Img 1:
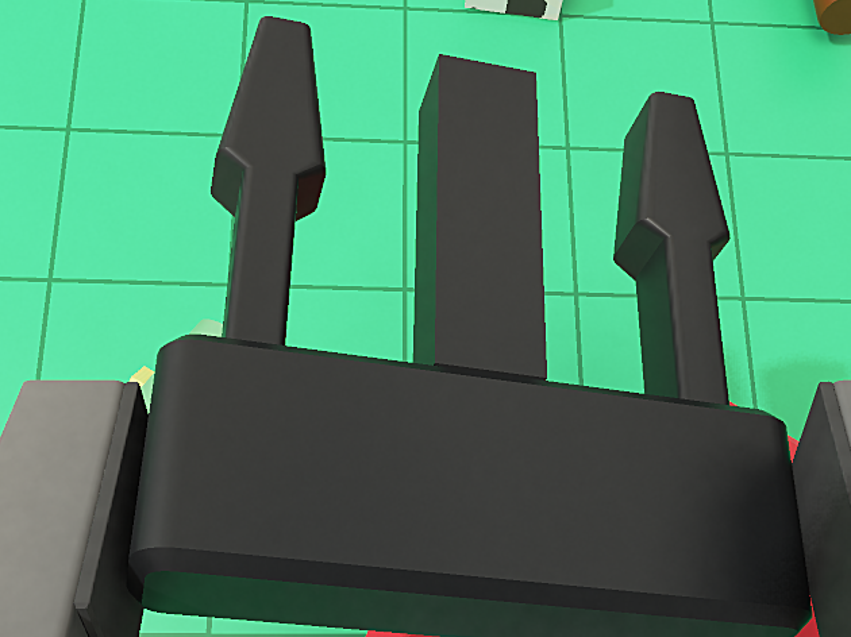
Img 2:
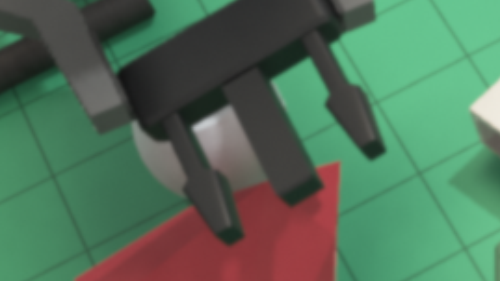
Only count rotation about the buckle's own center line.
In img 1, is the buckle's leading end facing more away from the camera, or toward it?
Away
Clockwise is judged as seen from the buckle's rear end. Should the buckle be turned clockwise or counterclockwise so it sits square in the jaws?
Counterclockwise
